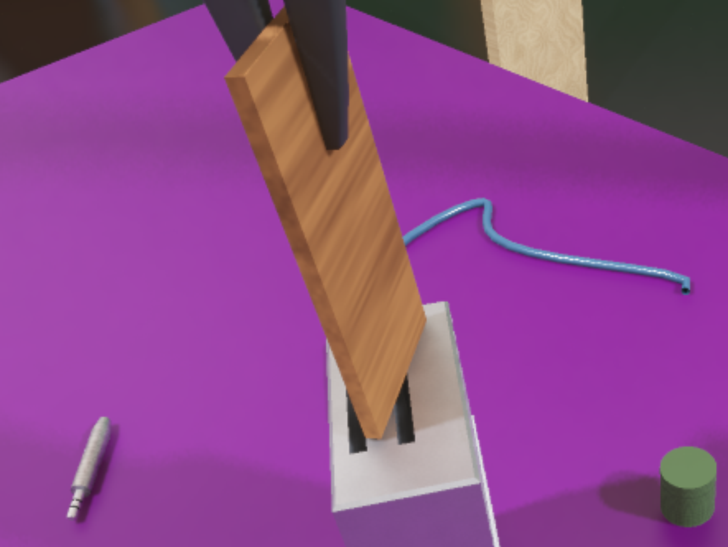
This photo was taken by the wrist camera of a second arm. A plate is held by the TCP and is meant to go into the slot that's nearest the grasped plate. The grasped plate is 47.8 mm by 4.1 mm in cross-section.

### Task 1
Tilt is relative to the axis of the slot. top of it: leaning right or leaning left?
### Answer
left
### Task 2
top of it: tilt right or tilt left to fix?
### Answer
right
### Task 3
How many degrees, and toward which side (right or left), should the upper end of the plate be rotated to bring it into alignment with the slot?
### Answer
3° to the right
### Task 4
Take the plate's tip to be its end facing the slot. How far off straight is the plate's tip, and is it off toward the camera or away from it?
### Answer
2°, toward the camera
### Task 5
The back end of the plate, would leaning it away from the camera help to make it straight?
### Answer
No
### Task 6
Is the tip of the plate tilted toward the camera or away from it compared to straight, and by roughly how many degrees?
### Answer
Toward the camera, 2°
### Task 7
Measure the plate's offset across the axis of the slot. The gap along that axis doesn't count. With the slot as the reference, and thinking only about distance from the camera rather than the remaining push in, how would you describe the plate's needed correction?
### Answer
Closer to the camera
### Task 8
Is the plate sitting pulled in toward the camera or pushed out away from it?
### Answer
Pushed out away from the camera, 1.6 mm.
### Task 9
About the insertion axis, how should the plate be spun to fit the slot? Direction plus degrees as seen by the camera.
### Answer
CCW 19°
